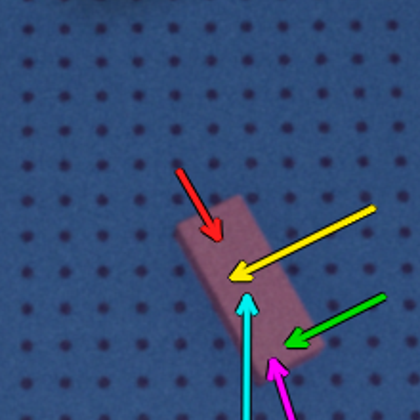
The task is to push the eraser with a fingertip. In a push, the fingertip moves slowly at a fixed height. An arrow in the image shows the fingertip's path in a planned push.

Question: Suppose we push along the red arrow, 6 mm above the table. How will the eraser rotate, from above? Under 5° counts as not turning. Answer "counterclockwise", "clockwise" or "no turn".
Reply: no turn

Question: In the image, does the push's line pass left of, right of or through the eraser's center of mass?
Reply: Through it

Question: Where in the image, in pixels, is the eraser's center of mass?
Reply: (248, 290)
